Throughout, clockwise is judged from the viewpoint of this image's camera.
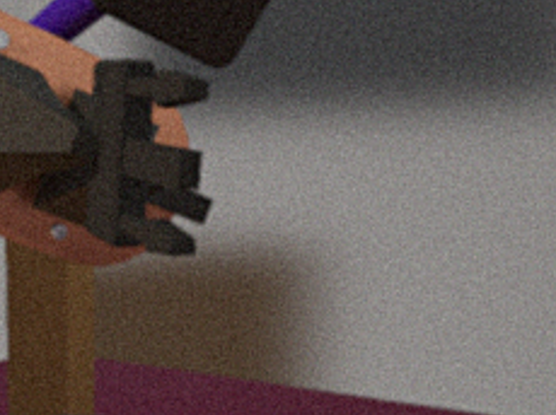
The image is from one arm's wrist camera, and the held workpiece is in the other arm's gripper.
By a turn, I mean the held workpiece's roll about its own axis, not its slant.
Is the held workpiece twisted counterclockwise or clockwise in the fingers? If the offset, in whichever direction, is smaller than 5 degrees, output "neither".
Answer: counterclockwise
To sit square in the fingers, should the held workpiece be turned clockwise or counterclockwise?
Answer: clockwise
